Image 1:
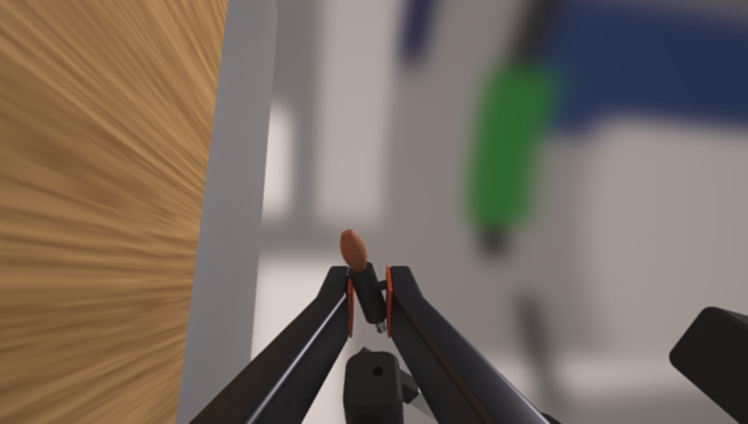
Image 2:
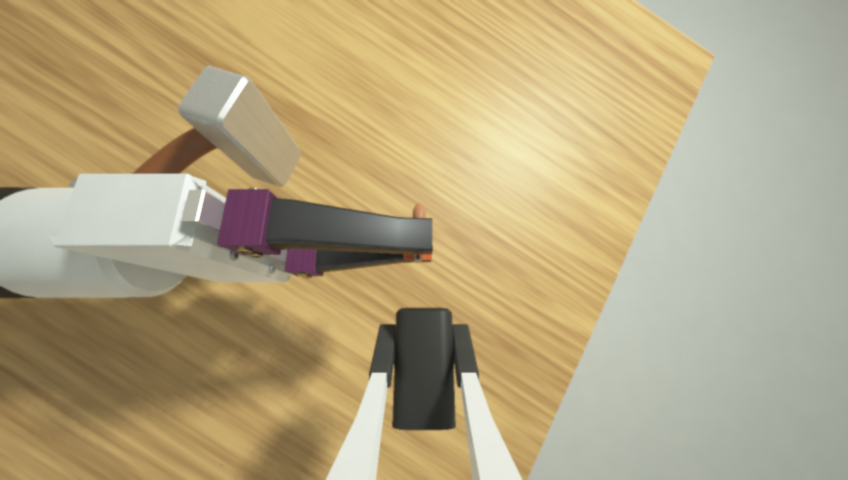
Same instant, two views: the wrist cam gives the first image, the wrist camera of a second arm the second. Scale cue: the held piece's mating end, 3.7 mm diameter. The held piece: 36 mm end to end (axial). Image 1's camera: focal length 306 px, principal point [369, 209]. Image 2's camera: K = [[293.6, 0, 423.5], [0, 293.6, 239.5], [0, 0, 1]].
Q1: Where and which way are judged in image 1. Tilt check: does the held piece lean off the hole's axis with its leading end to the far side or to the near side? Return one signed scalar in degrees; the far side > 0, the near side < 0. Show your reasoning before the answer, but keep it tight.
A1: If it were straight, the held piece would be seen about 50° from end-on
It's seen about 52° from end-on
Its rear end leans 52 - 50 = 2° to the far side, so its leading end points to the near side
=> -2
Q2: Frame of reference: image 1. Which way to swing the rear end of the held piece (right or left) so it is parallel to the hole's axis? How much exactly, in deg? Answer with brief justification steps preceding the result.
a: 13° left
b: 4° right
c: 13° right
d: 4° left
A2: Leading end at [382, 329]
30 mm back along its center line: [353, 250]
If it were straight, that would be at [376, 246]
The difference has a component of 23.3 px left
At about 3.37 px/mm, that's 23.3 / 3.37 = 6.9 mm
Its rear end leans asin(6.9 / 30) = 13° that way, so its leading end points right
=> c
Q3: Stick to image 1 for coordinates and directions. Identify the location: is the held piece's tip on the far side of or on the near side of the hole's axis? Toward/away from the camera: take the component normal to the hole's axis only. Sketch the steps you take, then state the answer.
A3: Image 1: leading end at [382, 329], hole at [377, 371]
Image 2: leading end at [417, 261], hole at [428, 309]
Let g be the gap along the axis, d the offset away from image 1's camera, and s the offset to the right in image 1
s ≈ 2.7 mm
In image 1 it looks 11.9 mm out along the axis: 0.69 g + 0.73 d - 0.01 s = 11.9
In image 2 it looks 22.9 mm out along the axis: 0.99 g - 0.01 d + 0.13 s = 22.9
Solving: g = 22.7 mm, d = -5.1 mm
=> near side
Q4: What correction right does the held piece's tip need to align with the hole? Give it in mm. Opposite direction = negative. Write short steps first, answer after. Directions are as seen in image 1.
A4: Leading end at [382, 329], hole at [377, 371]
Gap along the axis ≈ 22.7 mm
Pushed straight in, it lands at [386, 382]
Its miss has a component of 7.5 px right
Scale that way ≈ 2.78 px/mm
Offset = 7.5 / 2.78 = 2.7 mm
=> -2.7
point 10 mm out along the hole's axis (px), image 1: [375, 349]
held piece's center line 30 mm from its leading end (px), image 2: [419, 213]
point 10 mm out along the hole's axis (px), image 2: [427, 288]
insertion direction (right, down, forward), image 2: [0.00, 0.94, -0.35]
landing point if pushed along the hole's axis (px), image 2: [417, 308]
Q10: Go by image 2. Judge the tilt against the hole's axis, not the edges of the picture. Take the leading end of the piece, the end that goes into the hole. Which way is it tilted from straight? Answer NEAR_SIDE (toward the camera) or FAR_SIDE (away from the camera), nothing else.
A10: NEAR_SIDE
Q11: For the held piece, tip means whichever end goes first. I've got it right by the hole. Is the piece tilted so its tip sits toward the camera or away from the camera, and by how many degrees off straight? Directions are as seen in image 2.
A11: Tip toward the camera, 13°
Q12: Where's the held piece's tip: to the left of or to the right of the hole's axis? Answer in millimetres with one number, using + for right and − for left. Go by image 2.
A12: -4.9
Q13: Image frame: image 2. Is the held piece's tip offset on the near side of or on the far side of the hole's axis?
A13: near side
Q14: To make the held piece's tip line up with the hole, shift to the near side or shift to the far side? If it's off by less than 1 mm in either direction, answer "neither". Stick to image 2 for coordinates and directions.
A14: far side
